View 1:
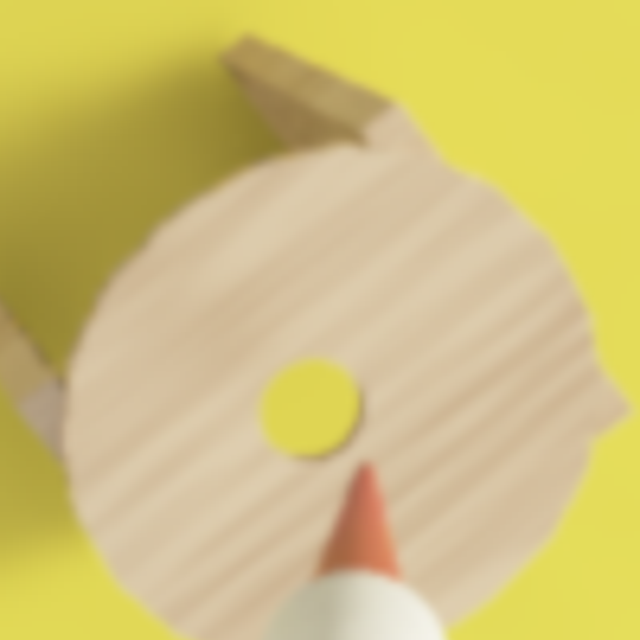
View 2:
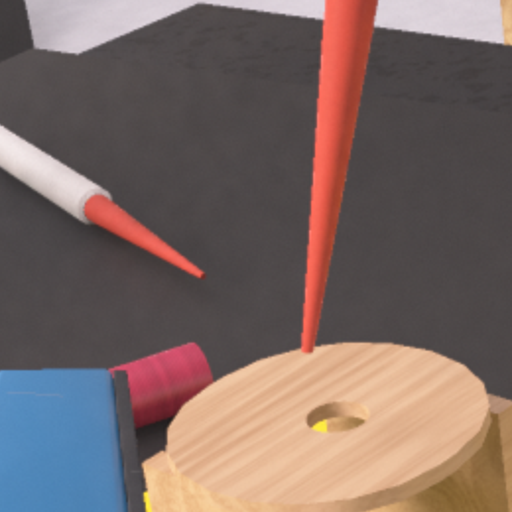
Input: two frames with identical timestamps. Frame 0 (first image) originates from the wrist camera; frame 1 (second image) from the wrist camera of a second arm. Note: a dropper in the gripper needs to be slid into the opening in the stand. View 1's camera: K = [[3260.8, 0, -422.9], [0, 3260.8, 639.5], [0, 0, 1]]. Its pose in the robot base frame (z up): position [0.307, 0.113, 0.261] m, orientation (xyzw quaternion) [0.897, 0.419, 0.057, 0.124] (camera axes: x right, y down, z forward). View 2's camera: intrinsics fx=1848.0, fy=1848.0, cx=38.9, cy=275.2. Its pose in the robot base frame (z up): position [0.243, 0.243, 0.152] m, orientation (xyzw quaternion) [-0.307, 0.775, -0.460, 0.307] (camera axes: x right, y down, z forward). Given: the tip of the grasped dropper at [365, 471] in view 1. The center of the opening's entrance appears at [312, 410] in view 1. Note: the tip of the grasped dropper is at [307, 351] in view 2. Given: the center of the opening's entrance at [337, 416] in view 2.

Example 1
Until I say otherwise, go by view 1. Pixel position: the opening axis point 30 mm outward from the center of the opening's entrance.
[428, 520]
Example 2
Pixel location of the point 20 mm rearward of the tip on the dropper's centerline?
[360, 532]
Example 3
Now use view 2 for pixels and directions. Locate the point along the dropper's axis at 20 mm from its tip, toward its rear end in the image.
[329, 177]
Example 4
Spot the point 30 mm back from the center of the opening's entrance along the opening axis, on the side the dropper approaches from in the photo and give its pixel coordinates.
[298, 156]
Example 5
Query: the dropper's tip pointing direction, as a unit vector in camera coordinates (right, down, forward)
[-0.05, 0.90, 0.44]
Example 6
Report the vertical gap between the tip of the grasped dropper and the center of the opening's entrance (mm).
7
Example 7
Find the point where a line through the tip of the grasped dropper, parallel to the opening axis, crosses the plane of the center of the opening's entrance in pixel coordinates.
[316, 409]
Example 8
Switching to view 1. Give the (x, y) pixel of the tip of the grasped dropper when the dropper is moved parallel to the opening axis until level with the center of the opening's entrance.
[339, 447]
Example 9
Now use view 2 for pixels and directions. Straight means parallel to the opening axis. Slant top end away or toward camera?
away
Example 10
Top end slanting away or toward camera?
toward
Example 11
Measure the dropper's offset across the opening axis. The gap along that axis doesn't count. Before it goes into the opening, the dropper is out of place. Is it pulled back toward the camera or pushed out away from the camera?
Pushed out
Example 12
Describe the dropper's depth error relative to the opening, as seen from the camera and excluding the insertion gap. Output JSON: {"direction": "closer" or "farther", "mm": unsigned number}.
{"direction": "farther", "mm": 2}
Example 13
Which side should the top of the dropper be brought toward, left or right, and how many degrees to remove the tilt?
Left, 14°
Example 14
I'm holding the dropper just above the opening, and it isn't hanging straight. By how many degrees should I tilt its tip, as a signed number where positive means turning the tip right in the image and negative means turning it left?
14°
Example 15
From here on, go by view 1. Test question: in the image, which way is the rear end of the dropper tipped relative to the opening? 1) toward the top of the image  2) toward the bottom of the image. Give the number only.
1
